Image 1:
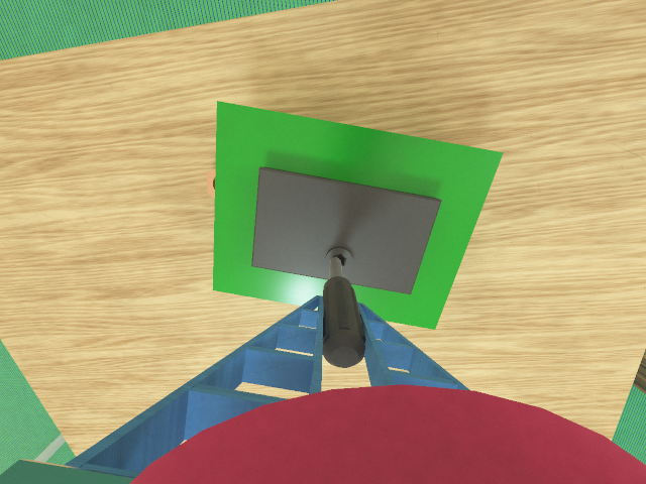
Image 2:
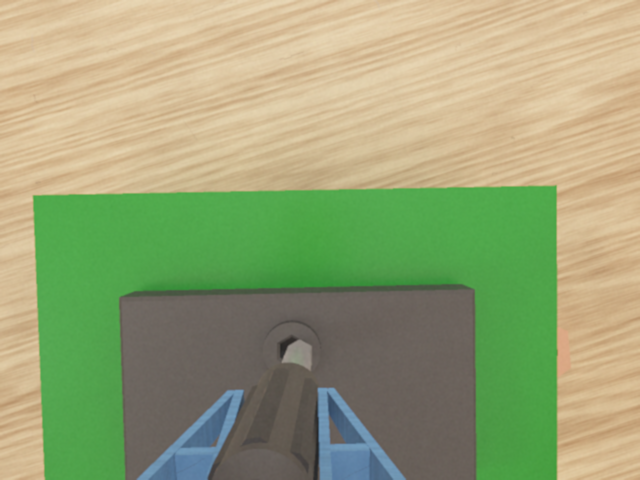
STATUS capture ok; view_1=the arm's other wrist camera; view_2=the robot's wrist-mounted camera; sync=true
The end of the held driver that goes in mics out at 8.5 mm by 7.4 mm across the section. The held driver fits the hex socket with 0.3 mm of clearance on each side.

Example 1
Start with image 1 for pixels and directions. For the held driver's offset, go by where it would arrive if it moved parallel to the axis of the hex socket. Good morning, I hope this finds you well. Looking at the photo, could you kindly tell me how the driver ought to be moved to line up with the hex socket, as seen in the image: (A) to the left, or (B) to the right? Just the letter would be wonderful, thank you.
B
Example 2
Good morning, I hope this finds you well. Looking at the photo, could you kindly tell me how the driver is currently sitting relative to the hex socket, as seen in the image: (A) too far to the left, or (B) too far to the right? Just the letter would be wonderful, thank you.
A
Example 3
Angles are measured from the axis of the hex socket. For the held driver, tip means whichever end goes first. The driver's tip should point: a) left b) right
b
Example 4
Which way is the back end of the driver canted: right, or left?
It's canted right.
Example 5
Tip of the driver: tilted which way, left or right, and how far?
2.7° to the left
